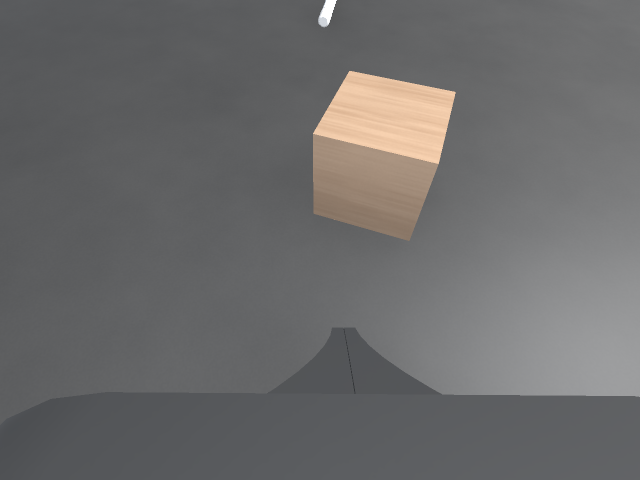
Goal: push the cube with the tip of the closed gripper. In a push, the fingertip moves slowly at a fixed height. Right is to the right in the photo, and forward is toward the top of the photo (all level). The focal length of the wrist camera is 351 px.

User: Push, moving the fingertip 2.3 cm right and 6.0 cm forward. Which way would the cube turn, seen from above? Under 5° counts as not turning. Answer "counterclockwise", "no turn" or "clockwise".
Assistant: counterclockwise
